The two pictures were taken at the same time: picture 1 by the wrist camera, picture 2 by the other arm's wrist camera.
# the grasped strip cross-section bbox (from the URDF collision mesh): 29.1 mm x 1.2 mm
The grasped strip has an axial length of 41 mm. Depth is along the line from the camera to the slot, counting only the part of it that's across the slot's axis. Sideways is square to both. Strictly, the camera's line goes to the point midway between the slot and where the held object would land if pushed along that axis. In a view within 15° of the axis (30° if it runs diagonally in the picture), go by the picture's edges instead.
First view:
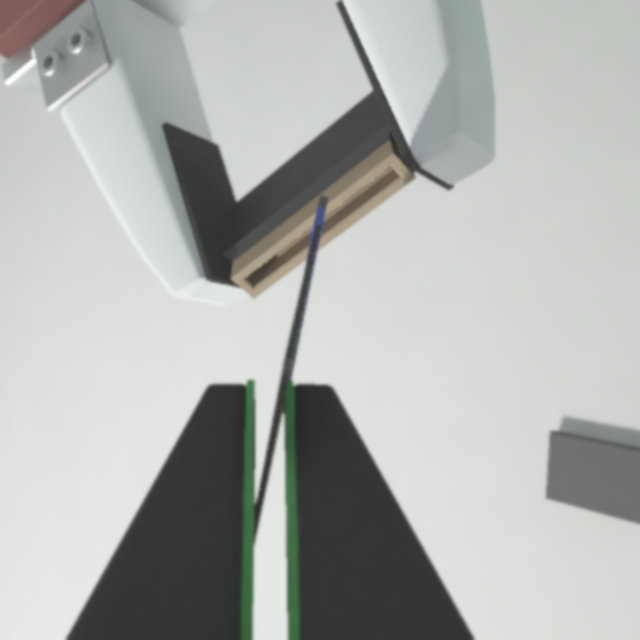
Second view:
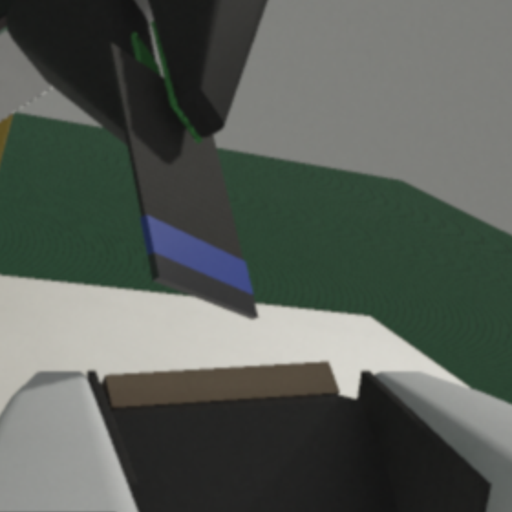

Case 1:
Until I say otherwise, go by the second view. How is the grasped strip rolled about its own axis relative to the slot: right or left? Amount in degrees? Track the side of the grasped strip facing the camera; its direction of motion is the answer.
39° right

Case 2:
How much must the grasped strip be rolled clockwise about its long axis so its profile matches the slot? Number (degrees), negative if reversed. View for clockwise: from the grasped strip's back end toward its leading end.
39

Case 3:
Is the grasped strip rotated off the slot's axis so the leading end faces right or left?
left

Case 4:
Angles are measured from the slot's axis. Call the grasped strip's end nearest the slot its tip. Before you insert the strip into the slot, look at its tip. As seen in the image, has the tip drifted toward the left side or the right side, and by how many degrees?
The left side, 4 degrees
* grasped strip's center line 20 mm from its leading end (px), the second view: (183, 185)
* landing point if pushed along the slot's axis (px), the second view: (232, 375)
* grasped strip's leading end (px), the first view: (305, 288)

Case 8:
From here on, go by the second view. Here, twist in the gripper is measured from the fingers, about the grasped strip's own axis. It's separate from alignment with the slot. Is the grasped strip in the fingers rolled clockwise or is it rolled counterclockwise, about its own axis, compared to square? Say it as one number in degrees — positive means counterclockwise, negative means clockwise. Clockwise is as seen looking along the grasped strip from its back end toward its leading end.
-9
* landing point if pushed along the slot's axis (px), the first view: (305, 242)
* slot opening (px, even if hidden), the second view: (212, 376)
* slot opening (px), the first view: (319, 230)
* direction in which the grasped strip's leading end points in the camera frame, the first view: [0.18, -0.37, 0.91]
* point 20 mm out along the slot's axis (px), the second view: (179, 261)
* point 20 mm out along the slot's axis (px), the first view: (322, 305)

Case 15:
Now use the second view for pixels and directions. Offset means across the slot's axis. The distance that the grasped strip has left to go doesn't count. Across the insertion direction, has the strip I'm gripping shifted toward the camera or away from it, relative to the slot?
It has shifted away from the camera.

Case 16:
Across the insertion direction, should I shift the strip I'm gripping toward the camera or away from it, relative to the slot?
I should shift it toward the camera.

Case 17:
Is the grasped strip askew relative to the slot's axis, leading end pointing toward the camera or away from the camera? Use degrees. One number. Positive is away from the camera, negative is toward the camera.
8

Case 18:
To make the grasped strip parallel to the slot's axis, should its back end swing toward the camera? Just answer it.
no
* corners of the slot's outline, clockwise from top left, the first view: (244, 279), (391, 167), (401, 177), (254, 288)

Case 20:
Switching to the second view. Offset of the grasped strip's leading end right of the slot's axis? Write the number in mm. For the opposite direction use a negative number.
2.6

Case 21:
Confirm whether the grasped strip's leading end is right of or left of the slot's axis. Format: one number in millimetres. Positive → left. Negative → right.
-2.6
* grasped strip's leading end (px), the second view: (209, 300)
